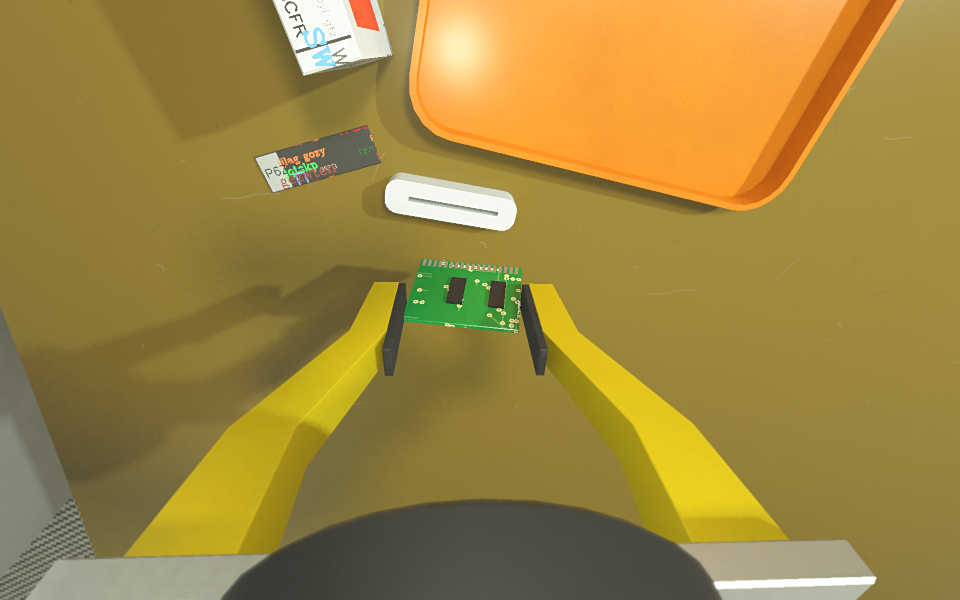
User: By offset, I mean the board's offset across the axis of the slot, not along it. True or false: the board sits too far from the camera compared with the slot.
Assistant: True
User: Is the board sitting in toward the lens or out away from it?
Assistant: out
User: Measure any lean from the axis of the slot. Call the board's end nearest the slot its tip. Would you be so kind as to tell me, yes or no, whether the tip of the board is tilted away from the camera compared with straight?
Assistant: No
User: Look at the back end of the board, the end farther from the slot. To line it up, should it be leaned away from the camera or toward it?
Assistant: Toward it
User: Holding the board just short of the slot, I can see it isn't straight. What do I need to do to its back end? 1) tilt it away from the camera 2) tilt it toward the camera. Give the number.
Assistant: 2
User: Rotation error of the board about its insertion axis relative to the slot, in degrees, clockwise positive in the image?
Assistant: -9
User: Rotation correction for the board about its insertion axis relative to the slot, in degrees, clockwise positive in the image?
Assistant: +9
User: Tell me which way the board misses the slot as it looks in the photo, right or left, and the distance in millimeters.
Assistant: Right, 6.6 millimeters
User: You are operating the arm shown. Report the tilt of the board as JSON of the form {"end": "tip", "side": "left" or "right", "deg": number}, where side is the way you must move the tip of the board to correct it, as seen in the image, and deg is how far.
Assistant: {"end": "tip", "side": "left", "deg": 9}
